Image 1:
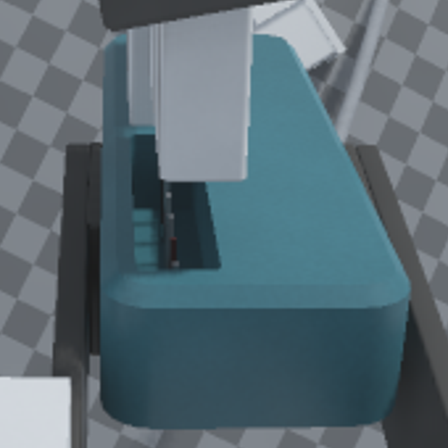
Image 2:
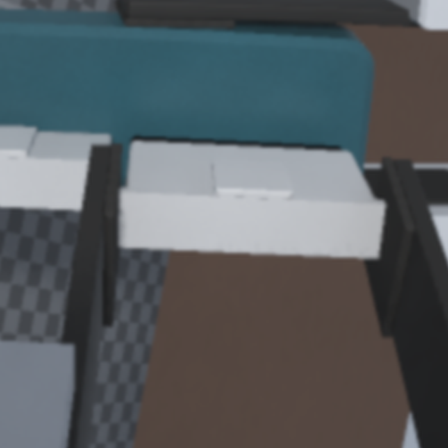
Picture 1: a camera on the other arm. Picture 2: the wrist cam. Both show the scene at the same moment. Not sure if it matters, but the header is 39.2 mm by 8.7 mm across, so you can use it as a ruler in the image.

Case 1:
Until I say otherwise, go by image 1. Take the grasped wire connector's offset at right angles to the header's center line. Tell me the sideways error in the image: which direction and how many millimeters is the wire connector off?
Right, 2 mm
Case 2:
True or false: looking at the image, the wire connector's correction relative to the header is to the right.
False
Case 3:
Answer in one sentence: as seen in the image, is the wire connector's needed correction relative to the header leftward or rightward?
Its needed correction is leftward.
